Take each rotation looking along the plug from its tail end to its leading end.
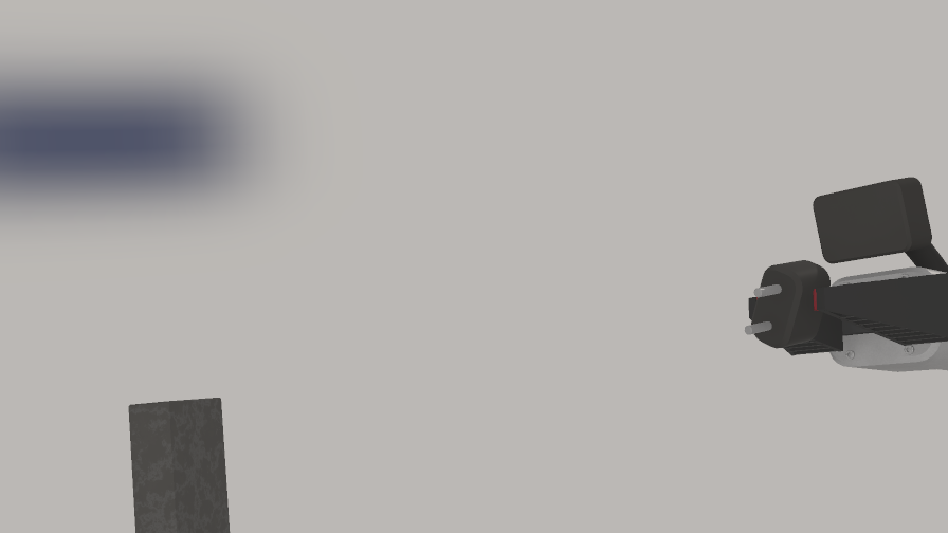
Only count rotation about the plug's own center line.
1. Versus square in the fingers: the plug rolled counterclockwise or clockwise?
counterclockwise
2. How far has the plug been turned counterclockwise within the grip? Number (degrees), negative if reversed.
29
